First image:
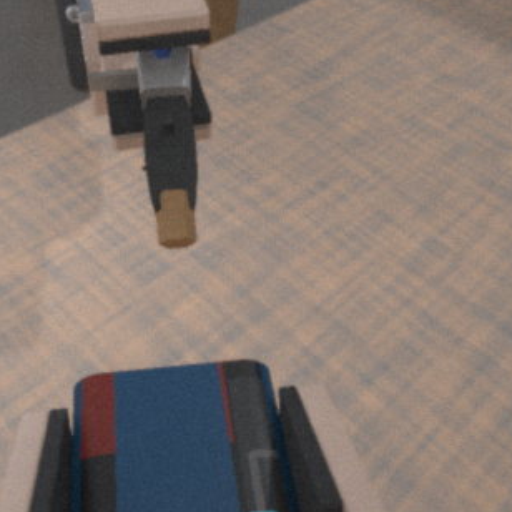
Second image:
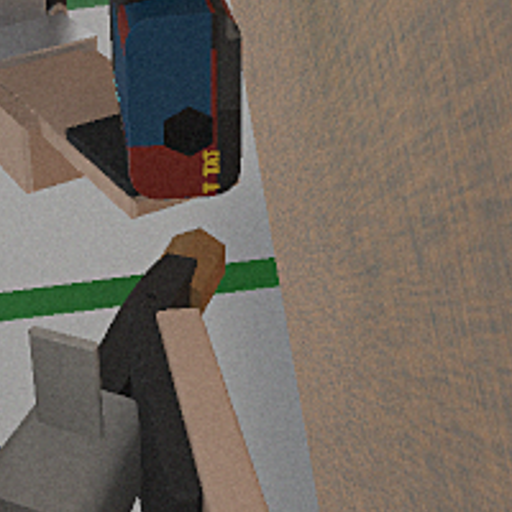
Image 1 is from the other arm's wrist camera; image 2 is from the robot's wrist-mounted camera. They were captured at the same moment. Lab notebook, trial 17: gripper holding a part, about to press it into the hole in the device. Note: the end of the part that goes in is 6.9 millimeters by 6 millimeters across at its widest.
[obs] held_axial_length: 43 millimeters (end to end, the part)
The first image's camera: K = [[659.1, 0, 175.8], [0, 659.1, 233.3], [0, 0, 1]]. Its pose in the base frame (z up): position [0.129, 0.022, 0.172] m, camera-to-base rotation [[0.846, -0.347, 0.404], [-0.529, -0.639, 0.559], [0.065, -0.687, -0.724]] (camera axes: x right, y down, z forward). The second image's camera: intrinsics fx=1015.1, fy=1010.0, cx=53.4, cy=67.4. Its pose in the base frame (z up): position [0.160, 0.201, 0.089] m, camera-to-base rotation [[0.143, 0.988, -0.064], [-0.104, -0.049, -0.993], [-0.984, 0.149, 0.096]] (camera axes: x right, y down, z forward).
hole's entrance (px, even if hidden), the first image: (196, 395)
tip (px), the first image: (177, 243)
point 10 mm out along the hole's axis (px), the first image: (189, 340)
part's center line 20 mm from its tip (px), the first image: (169, 141)
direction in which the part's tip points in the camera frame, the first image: [0.08, 0.94, -0.32]
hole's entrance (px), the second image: (189, 132)
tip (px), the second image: (200, 251)
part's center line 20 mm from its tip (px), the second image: (134, 366)
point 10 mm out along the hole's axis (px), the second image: (199, 167)
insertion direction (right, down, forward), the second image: [-0.01, -0.40, 0.91]
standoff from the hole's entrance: 29.1 mm
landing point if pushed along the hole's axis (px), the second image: (170, 132)
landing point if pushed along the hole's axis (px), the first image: (194, 386)

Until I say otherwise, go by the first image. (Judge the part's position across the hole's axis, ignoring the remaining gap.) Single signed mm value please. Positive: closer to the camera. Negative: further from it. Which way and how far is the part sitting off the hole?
2.6

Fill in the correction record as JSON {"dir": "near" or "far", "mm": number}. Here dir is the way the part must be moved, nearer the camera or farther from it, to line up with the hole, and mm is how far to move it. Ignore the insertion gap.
{"dir": "far", "mm": 2.6}

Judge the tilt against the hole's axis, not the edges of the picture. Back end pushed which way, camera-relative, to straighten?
Away from the camera.

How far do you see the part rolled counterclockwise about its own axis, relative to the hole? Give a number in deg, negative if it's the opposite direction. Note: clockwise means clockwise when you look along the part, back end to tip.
0

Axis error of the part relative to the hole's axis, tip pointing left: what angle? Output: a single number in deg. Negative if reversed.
2

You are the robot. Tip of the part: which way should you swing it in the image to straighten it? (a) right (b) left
a

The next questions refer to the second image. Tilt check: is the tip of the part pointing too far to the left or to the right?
right

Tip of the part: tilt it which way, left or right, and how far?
26° to the left
